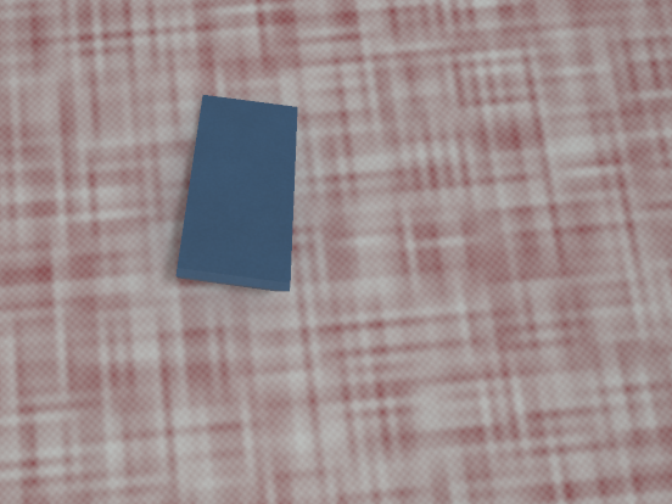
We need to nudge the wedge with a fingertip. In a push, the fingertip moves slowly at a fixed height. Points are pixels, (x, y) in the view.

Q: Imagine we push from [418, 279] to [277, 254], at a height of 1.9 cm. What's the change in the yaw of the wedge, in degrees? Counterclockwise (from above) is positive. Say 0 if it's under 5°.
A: -24

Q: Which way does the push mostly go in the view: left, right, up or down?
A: left
